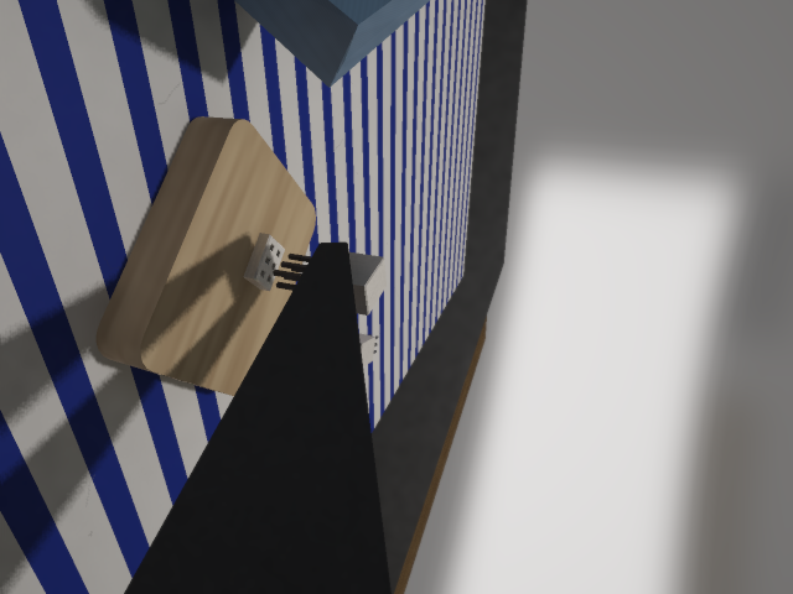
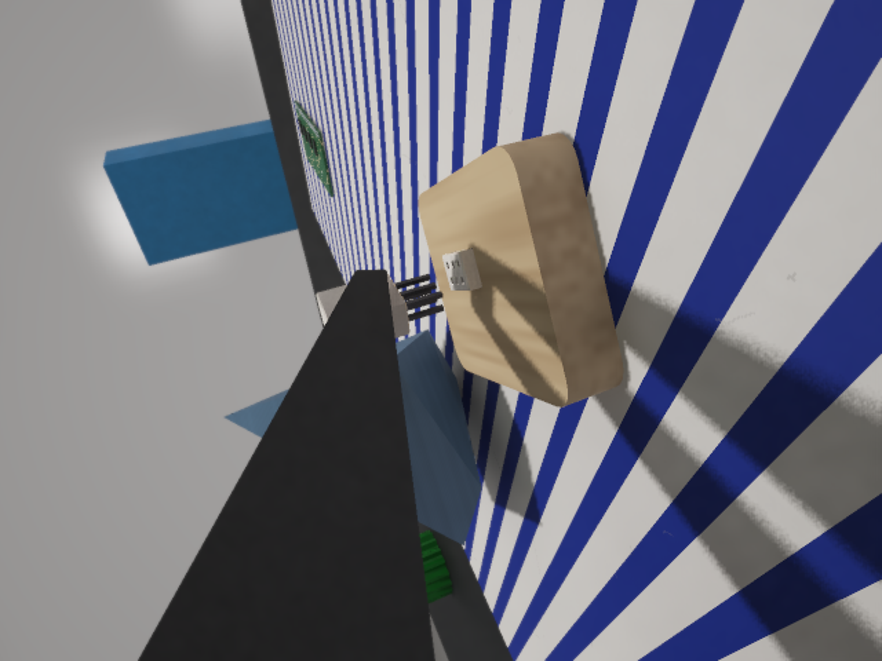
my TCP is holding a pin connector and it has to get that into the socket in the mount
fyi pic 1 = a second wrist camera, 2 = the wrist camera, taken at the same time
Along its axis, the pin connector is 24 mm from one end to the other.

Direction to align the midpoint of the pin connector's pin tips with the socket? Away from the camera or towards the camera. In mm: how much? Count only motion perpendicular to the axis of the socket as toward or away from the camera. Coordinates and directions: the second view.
2 mm away

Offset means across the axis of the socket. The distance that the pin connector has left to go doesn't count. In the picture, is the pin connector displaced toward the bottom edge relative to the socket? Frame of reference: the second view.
Yes

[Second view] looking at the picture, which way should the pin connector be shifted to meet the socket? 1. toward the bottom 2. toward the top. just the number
2

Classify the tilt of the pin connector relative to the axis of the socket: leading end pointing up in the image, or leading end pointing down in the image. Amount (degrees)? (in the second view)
0°

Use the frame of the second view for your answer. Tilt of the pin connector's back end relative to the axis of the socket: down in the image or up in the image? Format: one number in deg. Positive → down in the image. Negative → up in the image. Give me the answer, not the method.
0

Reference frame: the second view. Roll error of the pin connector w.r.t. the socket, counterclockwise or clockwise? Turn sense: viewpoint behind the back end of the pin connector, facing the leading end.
clockwise
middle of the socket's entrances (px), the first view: (271, 263)
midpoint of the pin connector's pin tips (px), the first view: (283, 270)
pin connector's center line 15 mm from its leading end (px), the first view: (340, 279)
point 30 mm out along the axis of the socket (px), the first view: (383, 283)
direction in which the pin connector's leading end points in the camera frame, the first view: [-0.93, -0.16, 0.32]
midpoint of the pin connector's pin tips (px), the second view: (436, 292)
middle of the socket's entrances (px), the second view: (454, 272)
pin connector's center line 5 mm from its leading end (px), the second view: (414, 298)
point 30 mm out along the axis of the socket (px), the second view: (319, 311)
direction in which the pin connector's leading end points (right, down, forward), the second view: [0.93, -0.29, 0.24]
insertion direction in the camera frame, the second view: [0.93, -0.29, 0.25]
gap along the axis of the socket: 6 mm
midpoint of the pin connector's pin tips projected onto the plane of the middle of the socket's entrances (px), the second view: (460, 284)
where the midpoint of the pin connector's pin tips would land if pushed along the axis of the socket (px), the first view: (262, 266)
